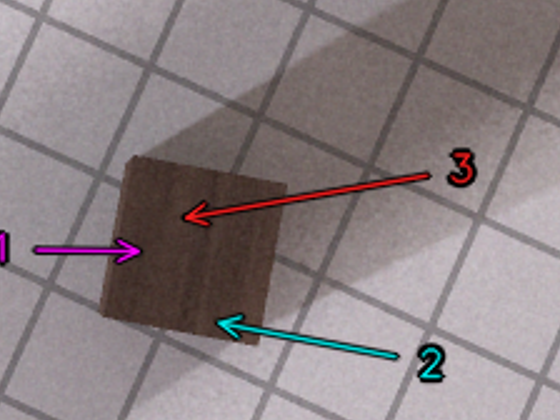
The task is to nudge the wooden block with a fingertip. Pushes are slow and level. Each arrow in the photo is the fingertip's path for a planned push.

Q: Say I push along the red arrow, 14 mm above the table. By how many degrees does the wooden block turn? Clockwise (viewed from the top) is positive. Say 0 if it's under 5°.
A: -39
